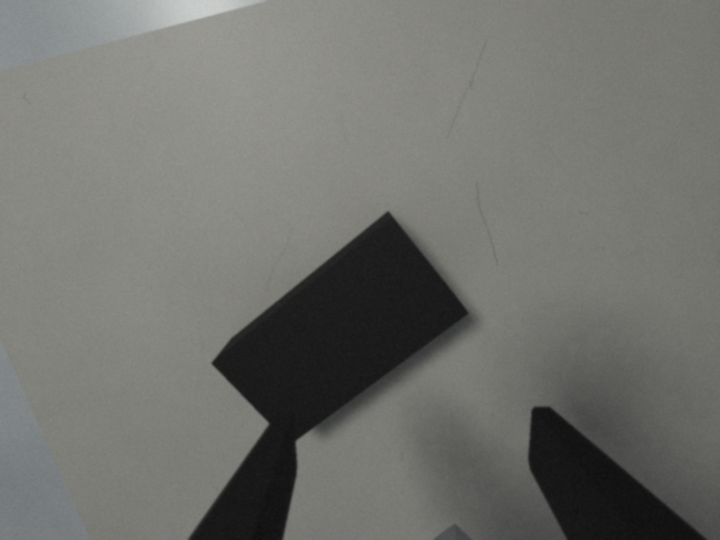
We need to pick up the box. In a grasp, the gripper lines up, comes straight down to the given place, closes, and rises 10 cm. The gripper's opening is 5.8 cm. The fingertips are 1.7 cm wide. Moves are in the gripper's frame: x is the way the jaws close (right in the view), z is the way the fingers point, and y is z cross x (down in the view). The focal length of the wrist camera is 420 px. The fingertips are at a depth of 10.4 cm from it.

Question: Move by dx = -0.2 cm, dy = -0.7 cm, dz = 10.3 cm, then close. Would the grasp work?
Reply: No.

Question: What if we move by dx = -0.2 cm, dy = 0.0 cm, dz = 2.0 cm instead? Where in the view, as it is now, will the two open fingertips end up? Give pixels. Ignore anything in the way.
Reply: [299, 398] and [496, 393]

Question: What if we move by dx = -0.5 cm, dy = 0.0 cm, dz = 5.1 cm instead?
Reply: [304, 354] and [462, 350]

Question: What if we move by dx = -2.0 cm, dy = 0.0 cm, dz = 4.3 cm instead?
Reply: [257, 364] and [423, 360]

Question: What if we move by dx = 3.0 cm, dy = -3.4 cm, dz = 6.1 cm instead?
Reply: [395, 255] and [552, 250]

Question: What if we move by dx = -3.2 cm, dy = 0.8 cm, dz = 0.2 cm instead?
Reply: [177, 463] and [400, 459]

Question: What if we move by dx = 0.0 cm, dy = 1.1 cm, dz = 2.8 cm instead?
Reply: [311, 416] and [494, 412]
